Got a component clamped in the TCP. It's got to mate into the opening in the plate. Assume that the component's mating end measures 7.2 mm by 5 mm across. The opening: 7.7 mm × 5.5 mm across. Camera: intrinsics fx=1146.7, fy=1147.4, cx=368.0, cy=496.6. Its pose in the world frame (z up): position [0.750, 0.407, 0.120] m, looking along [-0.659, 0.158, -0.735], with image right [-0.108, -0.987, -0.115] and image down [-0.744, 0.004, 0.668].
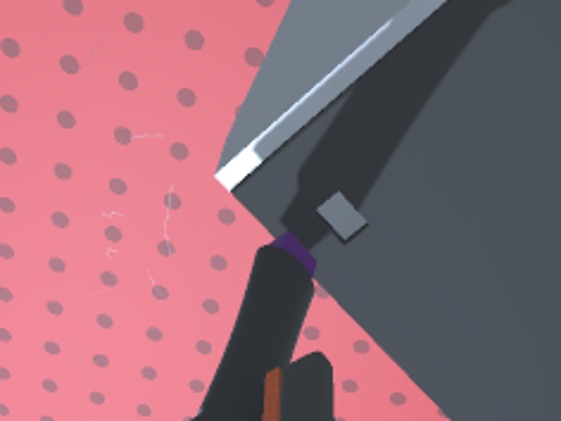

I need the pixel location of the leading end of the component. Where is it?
[292, 252]
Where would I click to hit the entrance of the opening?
[341, 218]
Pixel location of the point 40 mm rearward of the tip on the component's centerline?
[245, 397]
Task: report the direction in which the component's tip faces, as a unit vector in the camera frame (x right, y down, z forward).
[0.11, -0.67, 0.74]
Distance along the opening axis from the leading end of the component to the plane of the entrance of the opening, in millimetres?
3 mm
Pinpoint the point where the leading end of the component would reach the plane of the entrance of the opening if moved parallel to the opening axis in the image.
[293, 243]
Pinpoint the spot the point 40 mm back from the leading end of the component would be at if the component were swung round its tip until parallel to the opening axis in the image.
[273, 377]
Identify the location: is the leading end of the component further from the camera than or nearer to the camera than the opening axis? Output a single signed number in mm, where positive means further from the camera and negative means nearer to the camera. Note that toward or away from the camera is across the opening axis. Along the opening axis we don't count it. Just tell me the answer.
6
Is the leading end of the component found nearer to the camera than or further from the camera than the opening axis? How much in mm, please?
further, 6 mm
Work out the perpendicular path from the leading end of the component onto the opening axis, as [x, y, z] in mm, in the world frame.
[3.6, -8.6, -1.3]
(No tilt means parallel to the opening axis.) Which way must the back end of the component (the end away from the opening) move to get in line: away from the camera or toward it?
Toward it
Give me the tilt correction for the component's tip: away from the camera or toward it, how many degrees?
Away from the camera, 5.8°
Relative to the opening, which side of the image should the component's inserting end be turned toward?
Left
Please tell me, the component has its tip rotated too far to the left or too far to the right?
Too far to the right.
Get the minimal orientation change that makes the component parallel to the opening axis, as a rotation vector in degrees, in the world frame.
[6, 4, 0]
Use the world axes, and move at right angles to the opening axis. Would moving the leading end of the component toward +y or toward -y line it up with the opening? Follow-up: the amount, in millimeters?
-y, 9 mm
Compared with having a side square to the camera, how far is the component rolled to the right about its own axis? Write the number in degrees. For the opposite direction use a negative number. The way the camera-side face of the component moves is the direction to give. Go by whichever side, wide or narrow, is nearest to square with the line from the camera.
32.2
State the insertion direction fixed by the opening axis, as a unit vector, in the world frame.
[-0.08, 0.11, -0.99]
